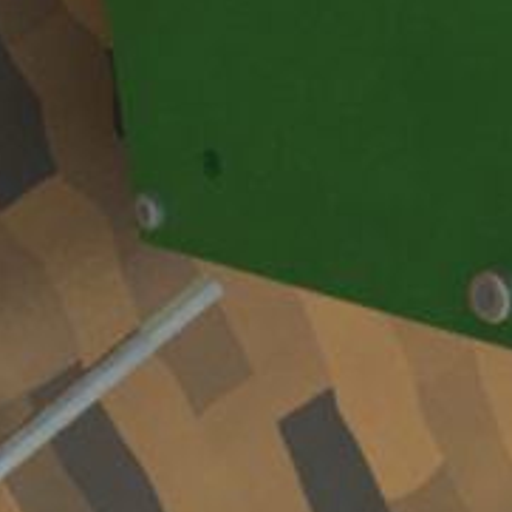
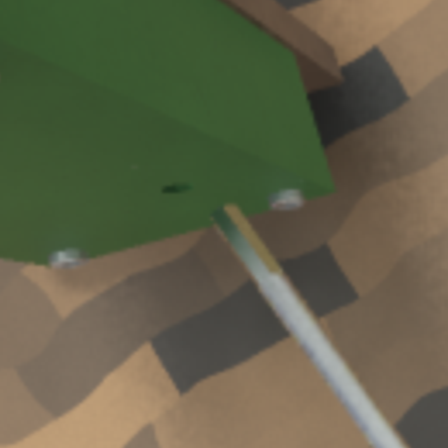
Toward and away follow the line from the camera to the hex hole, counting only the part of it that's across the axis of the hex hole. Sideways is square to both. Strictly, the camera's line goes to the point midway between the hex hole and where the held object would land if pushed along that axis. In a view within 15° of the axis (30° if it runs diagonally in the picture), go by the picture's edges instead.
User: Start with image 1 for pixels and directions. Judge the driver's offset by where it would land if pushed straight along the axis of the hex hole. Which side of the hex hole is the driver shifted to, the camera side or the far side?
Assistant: The camera side, 8.2 mm.
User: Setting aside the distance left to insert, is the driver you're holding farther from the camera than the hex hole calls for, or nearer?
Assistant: Nearer
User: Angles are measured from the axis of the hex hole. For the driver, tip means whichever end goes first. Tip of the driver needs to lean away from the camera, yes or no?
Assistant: Yes
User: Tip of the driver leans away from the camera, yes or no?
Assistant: No
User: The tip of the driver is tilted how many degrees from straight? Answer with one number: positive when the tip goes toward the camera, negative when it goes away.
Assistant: +3°
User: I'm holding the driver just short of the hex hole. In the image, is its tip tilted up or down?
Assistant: Up
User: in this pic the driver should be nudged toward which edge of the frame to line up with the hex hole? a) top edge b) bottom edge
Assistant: a
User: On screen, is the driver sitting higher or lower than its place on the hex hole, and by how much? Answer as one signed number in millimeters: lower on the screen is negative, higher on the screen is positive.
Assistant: -13.4 mm
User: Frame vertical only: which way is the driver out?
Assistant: Toward the bottom
